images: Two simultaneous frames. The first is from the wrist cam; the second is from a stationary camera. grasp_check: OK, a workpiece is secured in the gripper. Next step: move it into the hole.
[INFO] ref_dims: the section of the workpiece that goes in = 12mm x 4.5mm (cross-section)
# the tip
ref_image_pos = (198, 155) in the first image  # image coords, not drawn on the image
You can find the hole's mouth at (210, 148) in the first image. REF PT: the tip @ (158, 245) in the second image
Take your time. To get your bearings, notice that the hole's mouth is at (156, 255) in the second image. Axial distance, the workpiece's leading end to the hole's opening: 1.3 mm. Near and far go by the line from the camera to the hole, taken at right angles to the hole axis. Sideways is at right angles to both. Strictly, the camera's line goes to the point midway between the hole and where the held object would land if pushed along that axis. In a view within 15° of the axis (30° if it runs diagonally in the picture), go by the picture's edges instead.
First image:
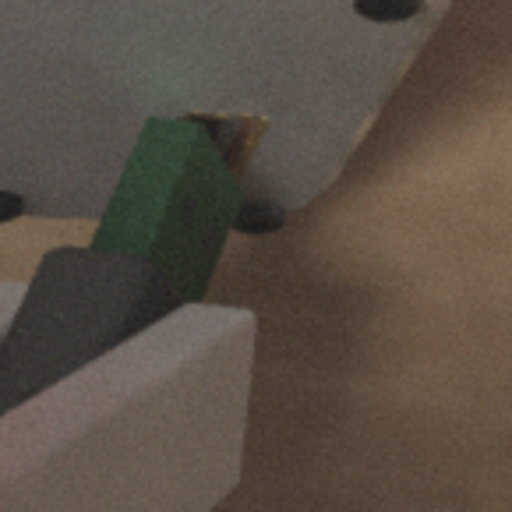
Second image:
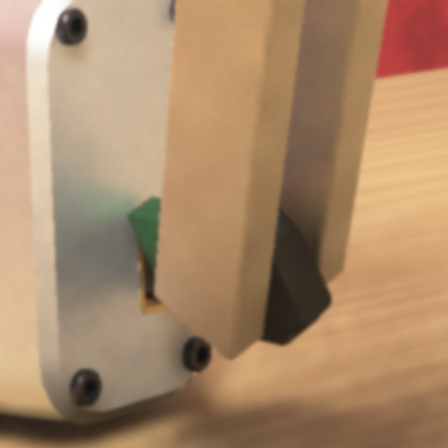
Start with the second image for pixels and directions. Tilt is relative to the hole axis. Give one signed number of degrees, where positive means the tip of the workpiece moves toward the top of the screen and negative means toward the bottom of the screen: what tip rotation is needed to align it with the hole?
-4
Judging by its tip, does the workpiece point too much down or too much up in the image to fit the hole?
up
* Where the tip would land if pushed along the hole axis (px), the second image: (150, 244)
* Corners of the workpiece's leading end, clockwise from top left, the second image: (124, 215), (151, 195), (191, 274), (164, 295)
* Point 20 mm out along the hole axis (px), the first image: (186, 402)
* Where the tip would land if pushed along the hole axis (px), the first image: (199, 140)
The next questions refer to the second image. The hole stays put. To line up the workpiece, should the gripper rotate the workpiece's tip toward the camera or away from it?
Rotate the tip 15° toward the camera.
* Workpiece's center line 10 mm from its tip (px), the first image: (148, 274)
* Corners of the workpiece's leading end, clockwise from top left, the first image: (146, 114), (204, 121), (246, 193), (192, 186)
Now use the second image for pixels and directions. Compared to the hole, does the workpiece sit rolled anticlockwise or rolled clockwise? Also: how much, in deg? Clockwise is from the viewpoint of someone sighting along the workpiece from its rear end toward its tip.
Anticlockwise, 27 deg
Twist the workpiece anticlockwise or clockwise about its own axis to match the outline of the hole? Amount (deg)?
Clockwise, 27 deg
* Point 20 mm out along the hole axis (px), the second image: (284, 268)
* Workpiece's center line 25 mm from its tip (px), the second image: (278, 270)
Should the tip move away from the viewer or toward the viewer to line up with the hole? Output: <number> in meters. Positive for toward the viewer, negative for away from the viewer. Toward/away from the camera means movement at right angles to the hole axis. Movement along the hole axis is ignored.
-0.001
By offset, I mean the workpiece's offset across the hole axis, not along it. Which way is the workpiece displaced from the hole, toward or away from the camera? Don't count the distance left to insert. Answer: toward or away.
toward
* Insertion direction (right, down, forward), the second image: [-0.85, -0.04, 0.52]
